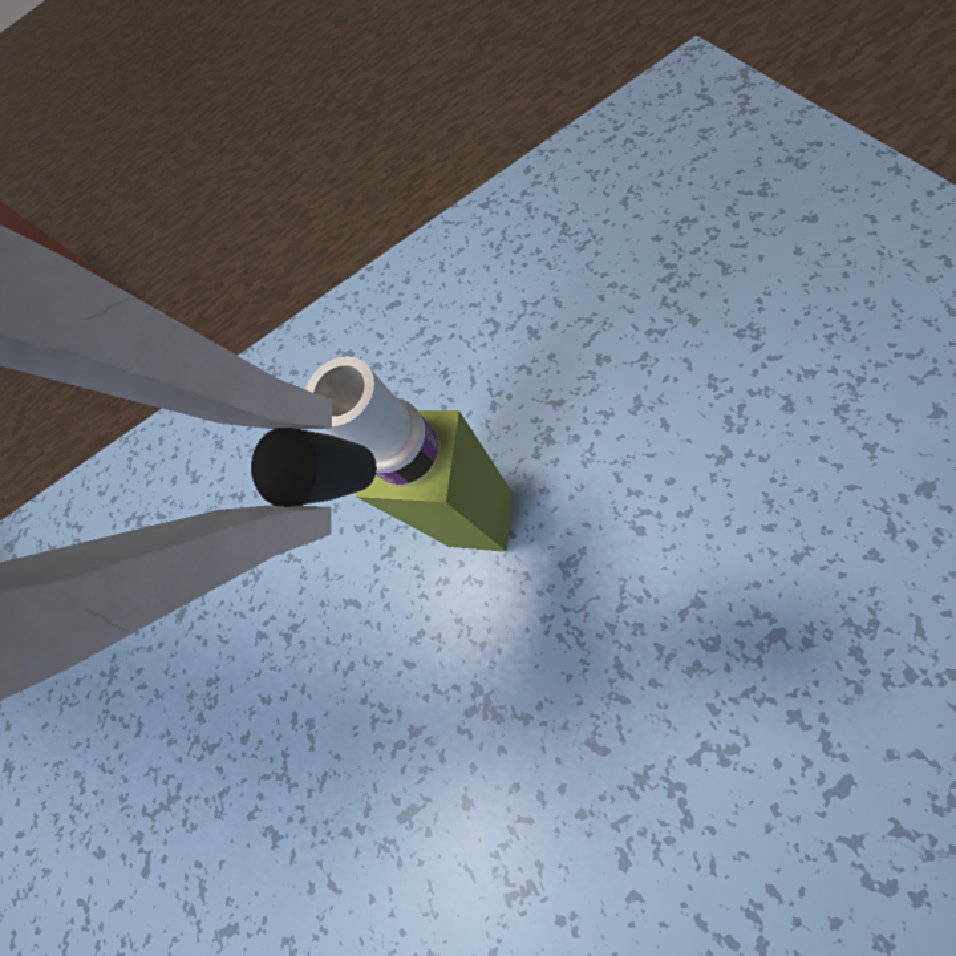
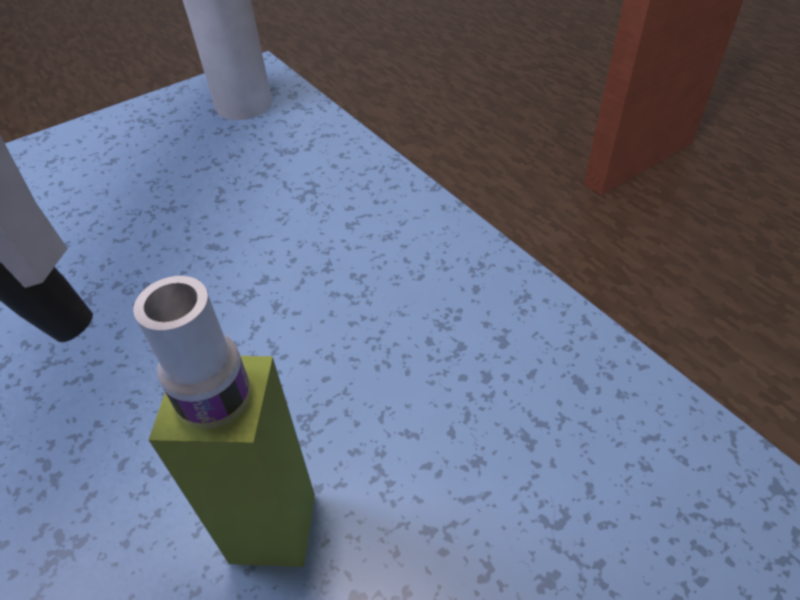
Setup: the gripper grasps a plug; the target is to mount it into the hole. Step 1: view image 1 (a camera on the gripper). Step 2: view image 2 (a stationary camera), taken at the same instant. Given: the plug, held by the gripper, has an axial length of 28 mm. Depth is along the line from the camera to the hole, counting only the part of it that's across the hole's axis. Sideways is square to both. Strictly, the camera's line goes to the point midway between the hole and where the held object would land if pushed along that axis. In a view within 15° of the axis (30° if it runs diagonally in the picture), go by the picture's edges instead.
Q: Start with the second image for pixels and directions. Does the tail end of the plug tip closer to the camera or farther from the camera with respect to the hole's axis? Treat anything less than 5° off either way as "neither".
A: Farther
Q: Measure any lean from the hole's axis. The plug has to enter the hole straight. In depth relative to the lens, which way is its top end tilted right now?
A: Away from the lens
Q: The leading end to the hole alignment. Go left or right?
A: Right
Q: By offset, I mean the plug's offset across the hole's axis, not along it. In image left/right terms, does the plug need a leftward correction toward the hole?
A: No
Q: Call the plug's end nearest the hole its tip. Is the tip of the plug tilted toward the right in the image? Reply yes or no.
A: yes
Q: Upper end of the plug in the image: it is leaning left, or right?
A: left
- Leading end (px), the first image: (355, 467)
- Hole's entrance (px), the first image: (338, 390)
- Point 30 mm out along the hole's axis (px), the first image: (273, 331)
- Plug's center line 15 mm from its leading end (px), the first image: (321, 467)
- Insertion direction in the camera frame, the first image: [0.24, 0.31, 0.92]
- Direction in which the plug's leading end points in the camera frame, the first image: [0.29, -0.01, 0.96]
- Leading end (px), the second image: (74, 325)
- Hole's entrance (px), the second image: (170, 301)
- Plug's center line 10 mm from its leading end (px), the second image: (50, 304)
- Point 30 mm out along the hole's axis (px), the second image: (138, 231)
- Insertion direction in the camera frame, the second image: [0.04, 0.67, 0.74]
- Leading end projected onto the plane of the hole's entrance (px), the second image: (78, 332)
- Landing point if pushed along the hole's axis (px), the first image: (361, 471)
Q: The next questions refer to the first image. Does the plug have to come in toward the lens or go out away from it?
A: out
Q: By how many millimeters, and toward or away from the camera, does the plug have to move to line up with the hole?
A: 24.6 mm away from the camera.
